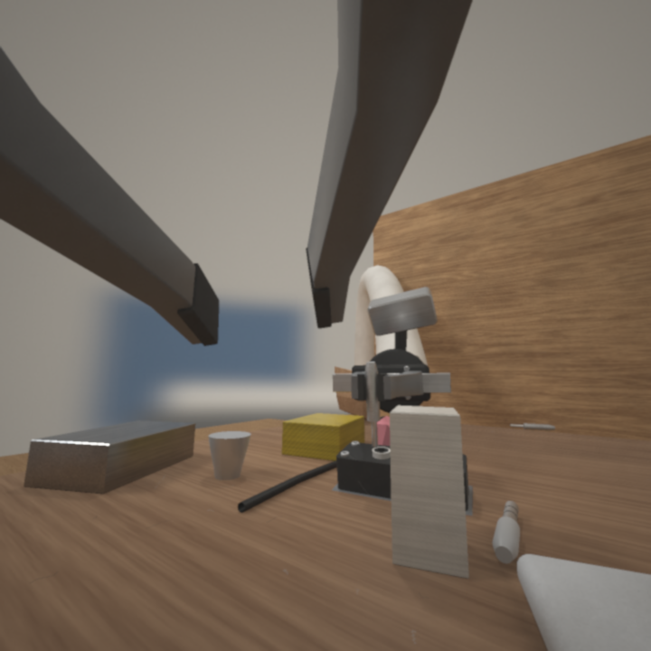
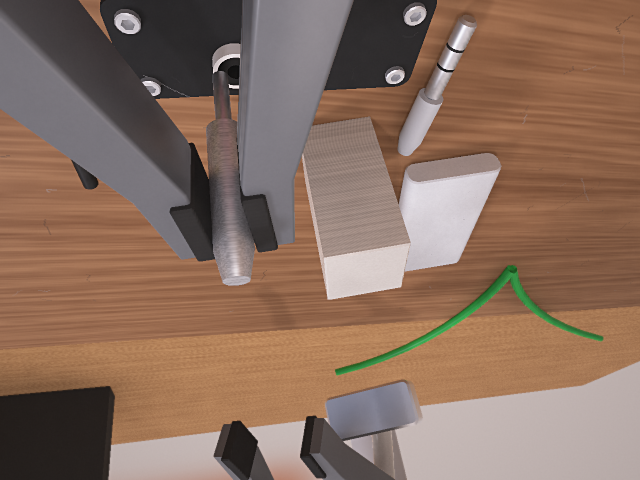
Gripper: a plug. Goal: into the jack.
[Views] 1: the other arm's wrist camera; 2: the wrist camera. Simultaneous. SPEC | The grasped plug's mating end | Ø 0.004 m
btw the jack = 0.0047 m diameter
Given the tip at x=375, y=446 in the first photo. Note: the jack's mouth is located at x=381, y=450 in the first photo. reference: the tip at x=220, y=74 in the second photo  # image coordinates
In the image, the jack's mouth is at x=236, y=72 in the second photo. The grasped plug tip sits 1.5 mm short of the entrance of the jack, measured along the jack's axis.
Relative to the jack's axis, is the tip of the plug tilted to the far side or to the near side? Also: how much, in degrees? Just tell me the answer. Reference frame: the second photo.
0 deg
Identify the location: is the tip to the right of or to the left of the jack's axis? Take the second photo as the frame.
left
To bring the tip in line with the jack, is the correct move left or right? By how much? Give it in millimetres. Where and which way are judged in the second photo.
right, 4.3 mm
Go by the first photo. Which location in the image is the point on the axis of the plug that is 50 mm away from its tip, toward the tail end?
x=371, y=372
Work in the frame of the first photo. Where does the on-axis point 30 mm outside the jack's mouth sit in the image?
x=378, y=404
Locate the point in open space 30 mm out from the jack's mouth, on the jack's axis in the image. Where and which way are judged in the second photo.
x=246, y=166
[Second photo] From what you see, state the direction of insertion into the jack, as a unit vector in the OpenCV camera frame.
[-0.15, -0.90, 0.41]
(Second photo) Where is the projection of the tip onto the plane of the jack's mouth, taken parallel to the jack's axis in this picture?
x=219, y=70
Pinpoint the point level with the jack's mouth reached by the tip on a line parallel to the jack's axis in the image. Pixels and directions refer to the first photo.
x=375, y=449
